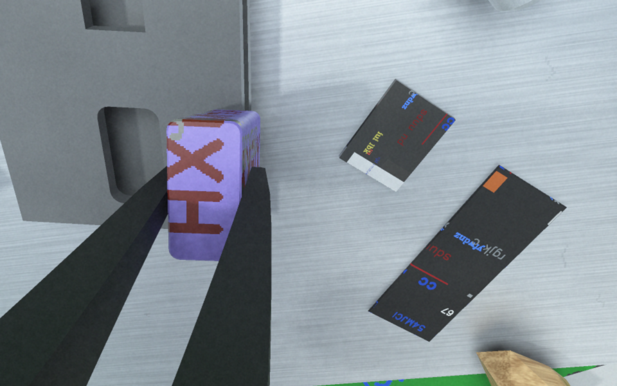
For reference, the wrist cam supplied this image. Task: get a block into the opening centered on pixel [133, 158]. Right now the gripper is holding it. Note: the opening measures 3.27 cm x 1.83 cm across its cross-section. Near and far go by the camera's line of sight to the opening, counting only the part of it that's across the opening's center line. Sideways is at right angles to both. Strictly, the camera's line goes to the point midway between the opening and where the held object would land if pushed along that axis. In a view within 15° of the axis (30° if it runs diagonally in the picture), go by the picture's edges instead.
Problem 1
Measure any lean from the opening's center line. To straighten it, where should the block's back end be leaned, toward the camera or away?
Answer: It should be leaned away from the camera.

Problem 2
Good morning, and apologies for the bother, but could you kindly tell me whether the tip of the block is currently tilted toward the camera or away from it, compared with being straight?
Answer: Away

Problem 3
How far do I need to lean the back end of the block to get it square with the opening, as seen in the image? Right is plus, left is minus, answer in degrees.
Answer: 7°

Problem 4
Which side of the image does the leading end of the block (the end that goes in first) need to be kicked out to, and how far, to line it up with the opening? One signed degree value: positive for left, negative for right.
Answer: 7°

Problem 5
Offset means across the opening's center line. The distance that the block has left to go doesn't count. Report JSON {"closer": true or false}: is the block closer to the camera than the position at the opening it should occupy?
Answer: {"closer": true}

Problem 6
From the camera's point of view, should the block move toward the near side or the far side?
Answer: Toward the far side.

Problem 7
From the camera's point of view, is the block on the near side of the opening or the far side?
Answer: The near side.

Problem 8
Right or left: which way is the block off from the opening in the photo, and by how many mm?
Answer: Right, 25.4 mm

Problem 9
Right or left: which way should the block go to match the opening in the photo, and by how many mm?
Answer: Left, 25.4 mm

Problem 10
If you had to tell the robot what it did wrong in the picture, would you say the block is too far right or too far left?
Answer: I'd say it's too far right.
